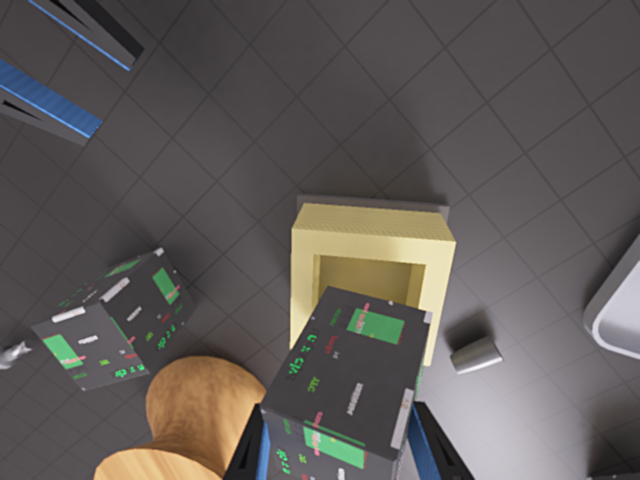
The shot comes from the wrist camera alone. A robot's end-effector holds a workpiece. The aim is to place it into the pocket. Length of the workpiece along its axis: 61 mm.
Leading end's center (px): (376, 332)
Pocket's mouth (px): (364, 306)
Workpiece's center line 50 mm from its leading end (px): (337, 435)
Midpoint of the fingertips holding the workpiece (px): (339, 420)
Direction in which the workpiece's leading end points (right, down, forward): [0.40, -0.57, 0.72]
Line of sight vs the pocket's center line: 34°
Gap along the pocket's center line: 0.014 m
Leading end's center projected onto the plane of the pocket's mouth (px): (375, 314)
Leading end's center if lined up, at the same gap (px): (363, 323)

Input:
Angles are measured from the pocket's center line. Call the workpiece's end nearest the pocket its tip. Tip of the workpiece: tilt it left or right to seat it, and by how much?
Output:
Left by 18°

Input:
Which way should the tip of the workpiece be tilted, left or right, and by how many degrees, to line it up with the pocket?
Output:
Left, 18 degrees

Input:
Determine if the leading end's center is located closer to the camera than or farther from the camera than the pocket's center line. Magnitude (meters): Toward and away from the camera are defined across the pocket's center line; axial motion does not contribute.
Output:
Farther, 0.005 m

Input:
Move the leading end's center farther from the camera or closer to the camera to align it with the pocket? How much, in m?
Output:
Closer, 0.005 m

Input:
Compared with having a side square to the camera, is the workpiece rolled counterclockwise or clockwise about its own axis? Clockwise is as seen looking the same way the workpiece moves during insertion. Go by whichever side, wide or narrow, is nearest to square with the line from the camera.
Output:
Counterclockwise

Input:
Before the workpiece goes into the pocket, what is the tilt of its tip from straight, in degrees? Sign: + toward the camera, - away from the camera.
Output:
+12°

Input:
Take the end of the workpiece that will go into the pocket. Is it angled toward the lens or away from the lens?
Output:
Toward the lens

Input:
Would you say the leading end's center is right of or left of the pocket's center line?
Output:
Right

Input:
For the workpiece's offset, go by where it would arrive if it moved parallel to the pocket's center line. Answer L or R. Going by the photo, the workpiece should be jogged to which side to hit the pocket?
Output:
L
